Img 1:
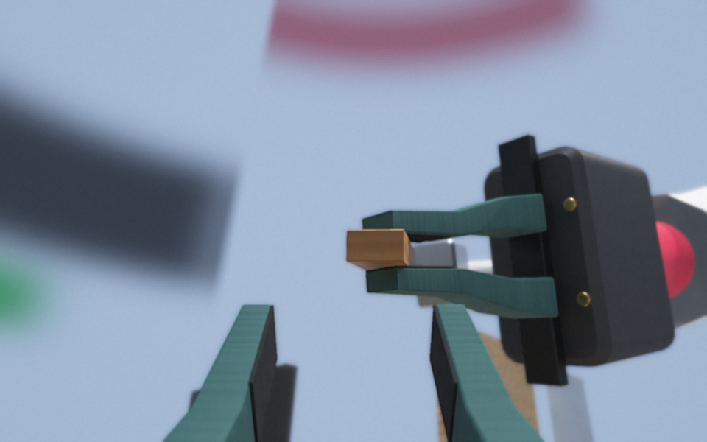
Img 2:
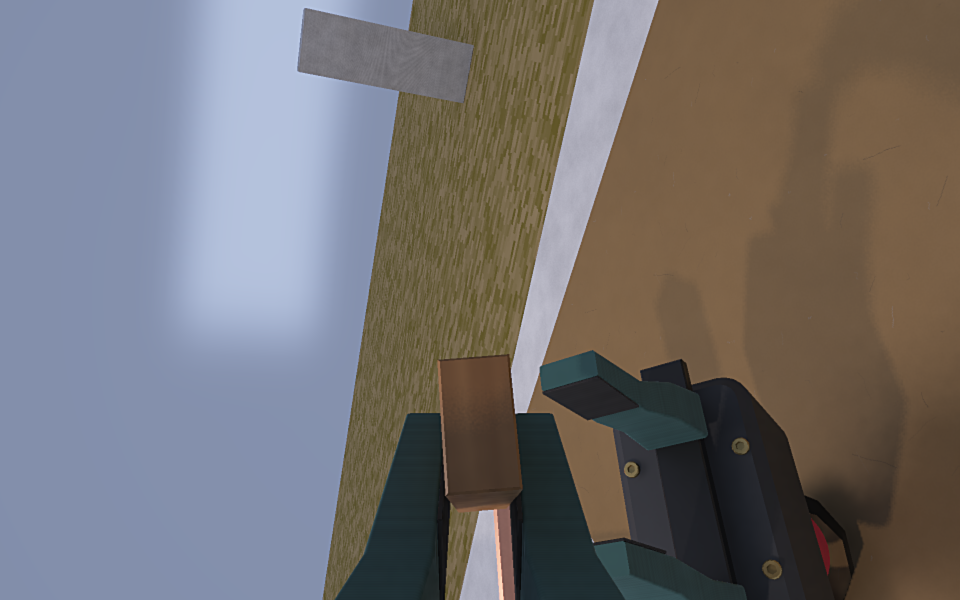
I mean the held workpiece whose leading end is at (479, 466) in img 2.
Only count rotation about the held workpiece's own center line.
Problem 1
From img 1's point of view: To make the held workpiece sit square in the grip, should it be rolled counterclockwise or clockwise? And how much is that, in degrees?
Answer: Counterclockwise, 5°
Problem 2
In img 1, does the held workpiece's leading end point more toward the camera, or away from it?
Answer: Toward
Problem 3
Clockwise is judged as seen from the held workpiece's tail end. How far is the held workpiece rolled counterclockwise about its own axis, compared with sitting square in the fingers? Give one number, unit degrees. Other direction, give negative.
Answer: +5
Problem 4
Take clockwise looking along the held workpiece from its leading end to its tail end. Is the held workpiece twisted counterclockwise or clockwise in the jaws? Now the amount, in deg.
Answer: Clockwise, 5°
